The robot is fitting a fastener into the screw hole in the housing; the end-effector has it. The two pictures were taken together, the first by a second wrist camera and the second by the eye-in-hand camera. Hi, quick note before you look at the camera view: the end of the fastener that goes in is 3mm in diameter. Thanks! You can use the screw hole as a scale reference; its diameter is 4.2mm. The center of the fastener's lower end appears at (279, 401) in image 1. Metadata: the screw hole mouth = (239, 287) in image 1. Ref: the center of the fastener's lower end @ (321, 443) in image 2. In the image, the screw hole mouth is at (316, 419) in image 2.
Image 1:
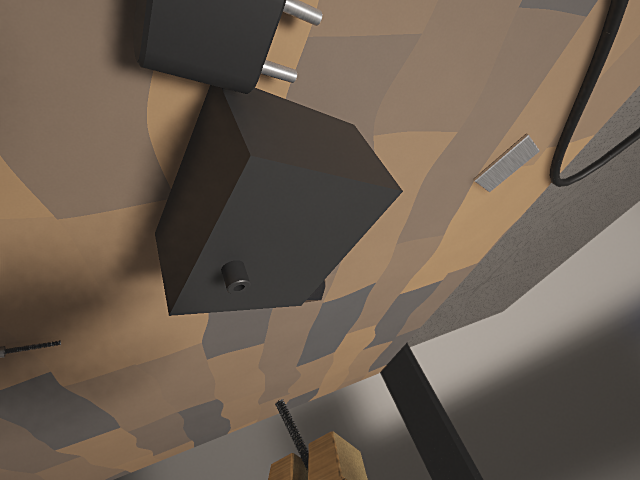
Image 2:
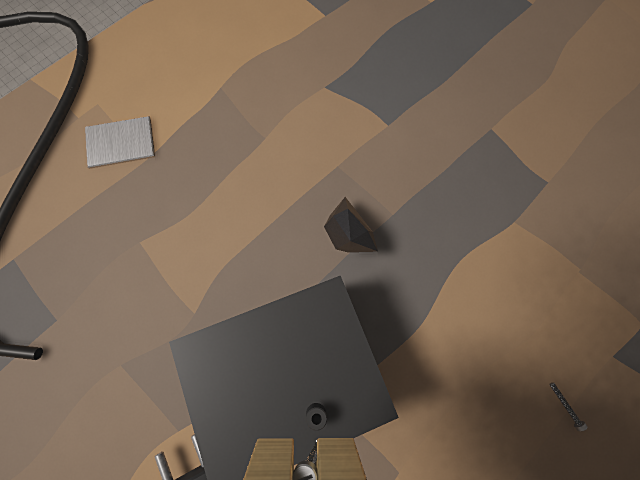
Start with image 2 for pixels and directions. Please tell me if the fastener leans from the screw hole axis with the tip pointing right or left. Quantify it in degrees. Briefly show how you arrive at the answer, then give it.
Tip at (321, 443)
20 mm back along its center line: (309, 468)
If it were straight, that would be at (324, 469)
The difference has a component of 15.3 px left
At about 4.26 px/mm, that's 15.3 / 4.26 = 3.6 mm
Its rear end leans asin(3.6 / 20) = 10° that way, so its tip points right
=> Right, 10°
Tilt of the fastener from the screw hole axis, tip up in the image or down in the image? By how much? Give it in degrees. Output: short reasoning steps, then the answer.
Tip at (321, 443)
20 mm back along its center line: (309, 468)
If it were straight, that would be at (324, 469)
The difference has a component of 0.4 px up in the image
At about 4.83 px/mm, that's 0.4 / 4.83 = 0.1 mm
Its rear end leans asin(0.1 / 20) = 0° that way
=> 0°
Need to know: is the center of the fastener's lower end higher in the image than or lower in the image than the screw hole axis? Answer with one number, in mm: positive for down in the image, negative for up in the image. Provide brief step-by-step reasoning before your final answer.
Tip at (321, 443), screw hole at (316, 419)
Gap along the axis ≈ 41.0 mm
Pushed straight in, it lands at (317, 412)
Its miss has a component of 7.0 px up in the image
Scale that way ≈ 2.73 px/mm
Offset = 7.0 / 2.73 = 2.6 mm
=> -2.6
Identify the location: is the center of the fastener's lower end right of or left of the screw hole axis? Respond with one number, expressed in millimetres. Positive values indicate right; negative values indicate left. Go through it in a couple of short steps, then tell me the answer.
Tip at (321, 443), screw hole at (316, 419)
Gap along the axis ≈ 41.0 mm
Pushed straight in, it lands at (317, 412)
Its miss has a component of 0.5 px right
Scale that way ≈ 2.49 px/mm
Offset = 0.5 / 2.49 = 0.2 mm
=> 0.2
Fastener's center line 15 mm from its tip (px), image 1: (302, 449)
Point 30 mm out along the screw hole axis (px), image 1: (263, 367)
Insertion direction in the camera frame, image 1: [-0.38, -0.76, 0.53]
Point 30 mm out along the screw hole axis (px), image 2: (319, 441)
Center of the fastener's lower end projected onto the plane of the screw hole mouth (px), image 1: (243, 289)
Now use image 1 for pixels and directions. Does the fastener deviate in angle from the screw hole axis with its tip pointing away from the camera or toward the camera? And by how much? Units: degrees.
Away, 6°
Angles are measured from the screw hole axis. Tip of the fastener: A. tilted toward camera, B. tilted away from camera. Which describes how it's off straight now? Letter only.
B
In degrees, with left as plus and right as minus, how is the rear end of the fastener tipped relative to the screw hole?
-8°
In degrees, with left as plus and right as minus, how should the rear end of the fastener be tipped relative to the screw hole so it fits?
+8°
